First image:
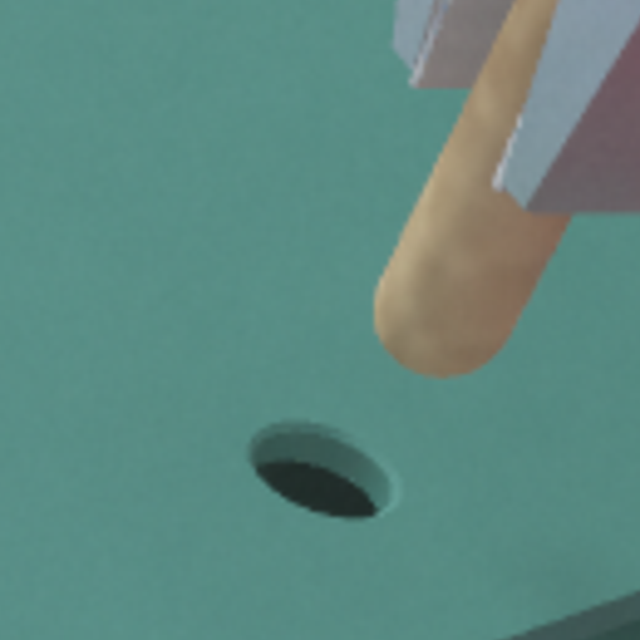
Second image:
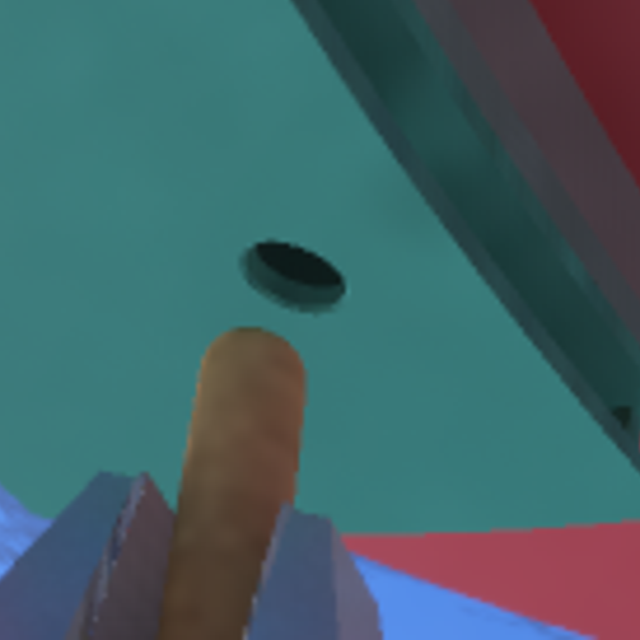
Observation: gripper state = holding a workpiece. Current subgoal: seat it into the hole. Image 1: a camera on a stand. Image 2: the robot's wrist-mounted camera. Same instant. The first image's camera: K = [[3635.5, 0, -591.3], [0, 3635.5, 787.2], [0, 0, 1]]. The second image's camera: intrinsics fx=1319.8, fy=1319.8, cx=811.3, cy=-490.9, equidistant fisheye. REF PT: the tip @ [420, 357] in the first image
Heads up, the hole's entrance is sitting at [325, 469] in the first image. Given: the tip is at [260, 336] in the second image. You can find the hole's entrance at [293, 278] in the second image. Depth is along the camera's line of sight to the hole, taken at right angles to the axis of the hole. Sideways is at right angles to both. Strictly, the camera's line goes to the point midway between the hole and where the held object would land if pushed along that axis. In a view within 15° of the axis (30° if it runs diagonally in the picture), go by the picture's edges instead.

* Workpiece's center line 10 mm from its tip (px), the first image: [484, 229]
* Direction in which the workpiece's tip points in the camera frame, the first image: [-0.15, 0.63, 0.77]
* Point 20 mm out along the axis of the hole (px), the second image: [223, 478]
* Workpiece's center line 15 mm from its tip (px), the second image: [235, 505]
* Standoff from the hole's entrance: 8 mm
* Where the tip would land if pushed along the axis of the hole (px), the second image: [289, 256]
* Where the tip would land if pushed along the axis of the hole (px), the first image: [372, 472]
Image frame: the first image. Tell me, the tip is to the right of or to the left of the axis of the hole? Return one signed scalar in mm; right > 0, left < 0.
3
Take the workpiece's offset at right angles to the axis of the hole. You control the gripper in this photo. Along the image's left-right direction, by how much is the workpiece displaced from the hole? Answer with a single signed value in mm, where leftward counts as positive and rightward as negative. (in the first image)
-3 mm
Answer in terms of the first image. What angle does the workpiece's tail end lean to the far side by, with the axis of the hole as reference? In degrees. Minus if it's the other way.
-8
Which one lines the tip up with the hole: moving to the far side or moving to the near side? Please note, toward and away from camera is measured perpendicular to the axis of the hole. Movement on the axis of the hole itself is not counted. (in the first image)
Near side
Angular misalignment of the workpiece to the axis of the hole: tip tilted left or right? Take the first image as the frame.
Left
